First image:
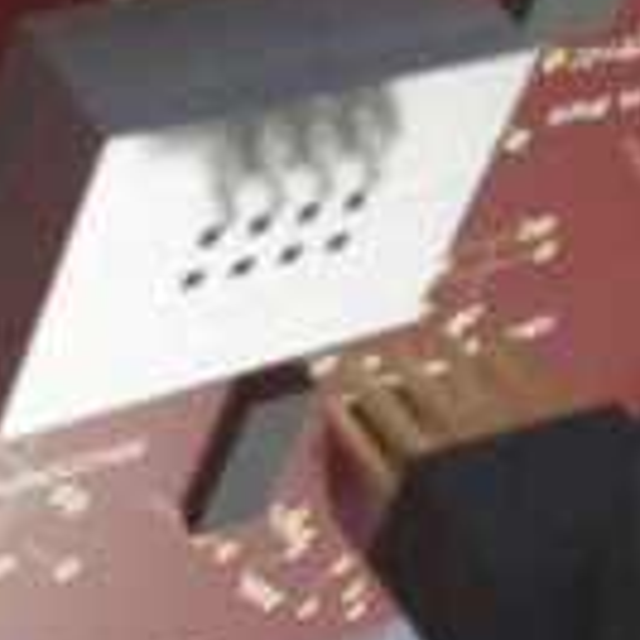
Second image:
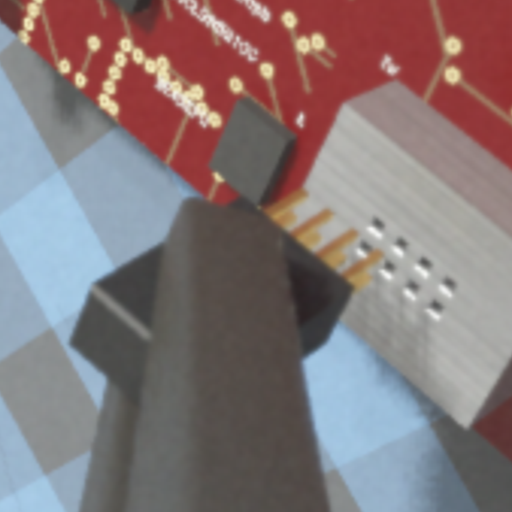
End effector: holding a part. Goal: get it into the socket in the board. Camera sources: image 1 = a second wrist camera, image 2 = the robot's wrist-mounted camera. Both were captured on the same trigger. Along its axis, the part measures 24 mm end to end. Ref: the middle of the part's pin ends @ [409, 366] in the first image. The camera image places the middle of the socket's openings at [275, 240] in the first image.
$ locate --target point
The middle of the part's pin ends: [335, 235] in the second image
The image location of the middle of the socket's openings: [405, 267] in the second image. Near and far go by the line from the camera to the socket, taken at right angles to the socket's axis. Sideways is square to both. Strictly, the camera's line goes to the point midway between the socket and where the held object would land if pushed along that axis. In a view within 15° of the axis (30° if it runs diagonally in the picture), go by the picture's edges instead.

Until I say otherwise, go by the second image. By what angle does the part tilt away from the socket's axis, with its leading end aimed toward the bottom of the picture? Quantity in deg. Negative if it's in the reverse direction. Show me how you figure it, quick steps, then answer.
Leading end at [335, 235]
20 mm back along its center line: [172, 342]
If it were straight, that would be at [166, 325]
The difference has a component of 18.2 px toward the bottom of the picture
At about 14.62 px/mm, that's 18.2 / 14.62 = 1.2 mm
Its tail end leans asin(1.2 / 20) = 3° that way, so its leading end points toward the top of the picture
So: -3

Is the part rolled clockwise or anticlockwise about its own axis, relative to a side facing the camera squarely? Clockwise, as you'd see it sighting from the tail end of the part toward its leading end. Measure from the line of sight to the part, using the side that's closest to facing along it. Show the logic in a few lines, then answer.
Across its leading end, its midline runs from [295, 202] to [377, 269]
Square to the camera, that would run from [305, 190] to [365, 281]
So it's rolled about 23° anticlockwise
So: anticlockwise
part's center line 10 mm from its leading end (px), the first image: [536, 535]
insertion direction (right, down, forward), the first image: [-0.59, -0.61, 0.53]
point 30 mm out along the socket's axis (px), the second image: [160, 410]
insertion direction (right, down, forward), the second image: [0.59, -0.29, 0.75]
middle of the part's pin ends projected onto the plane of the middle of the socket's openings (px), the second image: [381, 211]
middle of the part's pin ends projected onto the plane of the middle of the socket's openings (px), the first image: [331, 264]

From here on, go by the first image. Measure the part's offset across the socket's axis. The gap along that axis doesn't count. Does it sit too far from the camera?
Yes.

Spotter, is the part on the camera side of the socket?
No
